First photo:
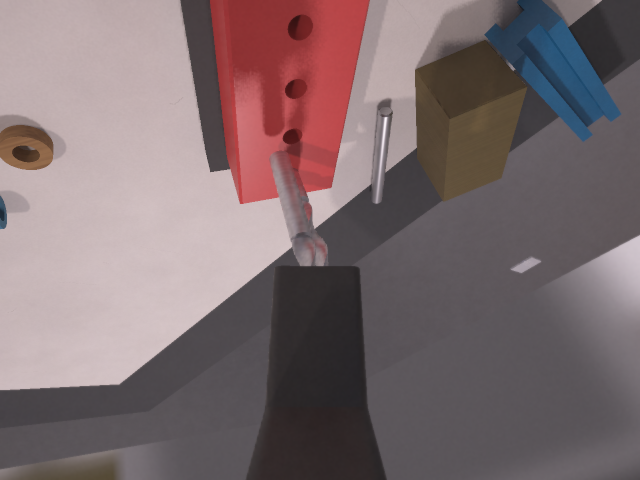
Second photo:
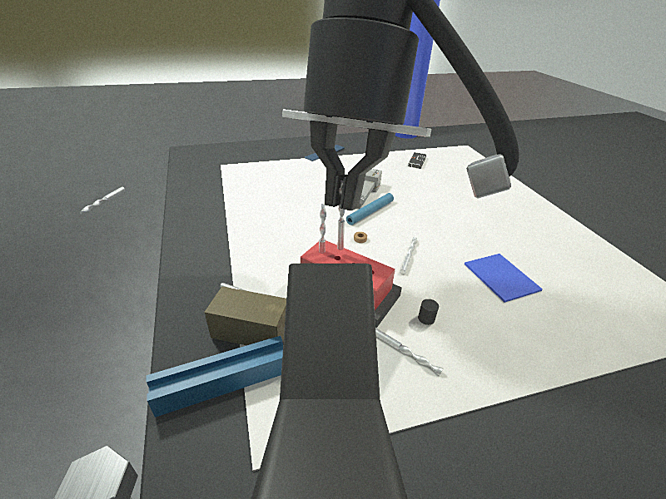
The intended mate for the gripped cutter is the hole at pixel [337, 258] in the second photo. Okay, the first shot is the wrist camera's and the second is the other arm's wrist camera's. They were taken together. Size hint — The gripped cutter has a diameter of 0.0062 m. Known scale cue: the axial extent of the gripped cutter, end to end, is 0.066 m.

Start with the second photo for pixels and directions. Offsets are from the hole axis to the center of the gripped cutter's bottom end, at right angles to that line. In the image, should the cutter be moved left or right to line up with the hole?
Left
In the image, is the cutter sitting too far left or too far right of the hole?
Right
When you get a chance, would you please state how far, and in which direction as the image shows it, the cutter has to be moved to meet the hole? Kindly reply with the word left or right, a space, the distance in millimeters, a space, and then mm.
left 2 mm
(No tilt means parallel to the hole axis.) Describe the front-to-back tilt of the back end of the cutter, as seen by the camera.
Leaning away from the camera
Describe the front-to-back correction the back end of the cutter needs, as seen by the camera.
Leaning toward the camera
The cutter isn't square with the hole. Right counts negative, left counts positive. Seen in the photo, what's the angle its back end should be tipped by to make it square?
-2°
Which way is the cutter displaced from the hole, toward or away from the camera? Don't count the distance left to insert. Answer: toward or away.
away
